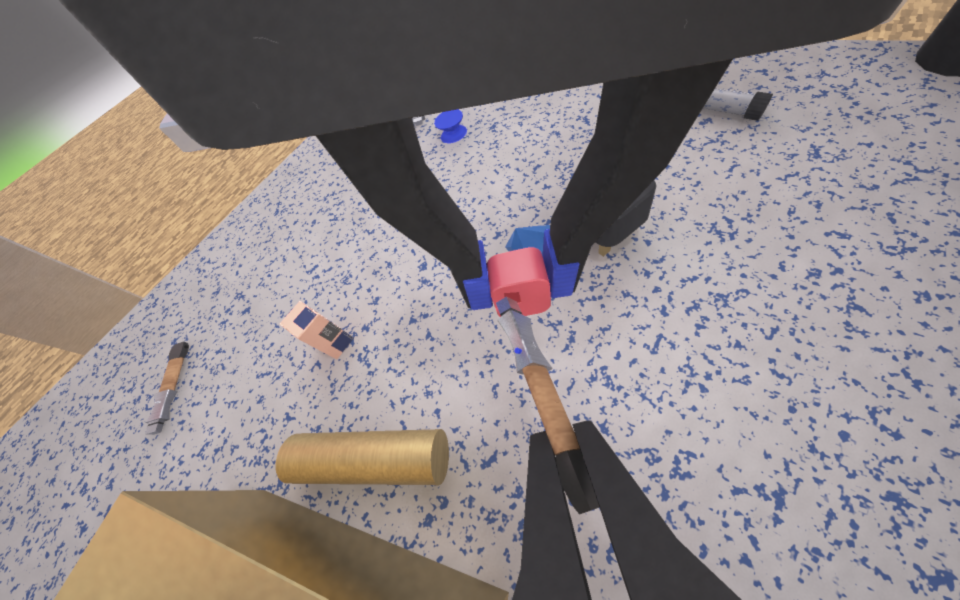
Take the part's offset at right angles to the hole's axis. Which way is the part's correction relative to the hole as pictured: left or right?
Right
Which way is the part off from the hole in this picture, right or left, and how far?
Left, 2.4 mm
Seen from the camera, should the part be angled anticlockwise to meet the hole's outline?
No
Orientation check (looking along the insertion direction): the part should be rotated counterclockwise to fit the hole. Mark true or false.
False
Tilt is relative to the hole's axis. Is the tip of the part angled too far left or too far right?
Too far left
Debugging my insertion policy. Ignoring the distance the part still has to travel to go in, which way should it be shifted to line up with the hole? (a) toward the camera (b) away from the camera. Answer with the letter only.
b
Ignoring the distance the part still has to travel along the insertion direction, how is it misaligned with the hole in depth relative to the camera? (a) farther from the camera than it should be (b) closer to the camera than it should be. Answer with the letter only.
b
